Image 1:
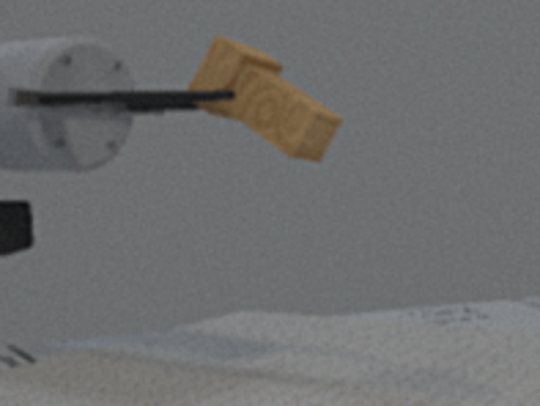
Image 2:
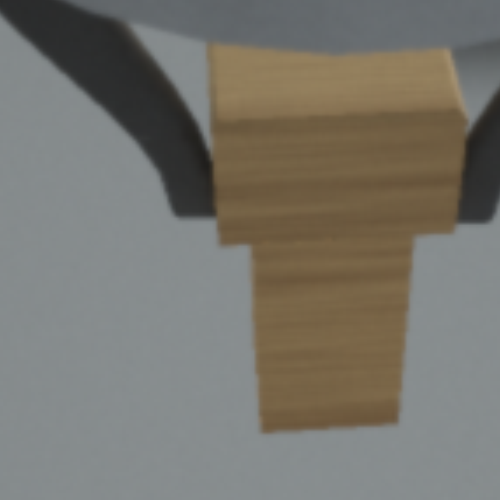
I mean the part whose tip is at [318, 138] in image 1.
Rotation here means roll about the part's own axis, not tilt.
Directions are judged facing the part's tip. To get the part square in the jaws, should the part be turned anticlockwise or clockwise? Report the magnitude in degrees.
anticlockwise, 6°

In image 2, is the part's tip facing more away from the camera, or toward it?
away

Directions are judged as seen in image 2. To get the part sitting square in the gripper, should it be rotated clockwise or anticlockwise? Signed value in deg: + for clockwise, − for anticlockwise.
6
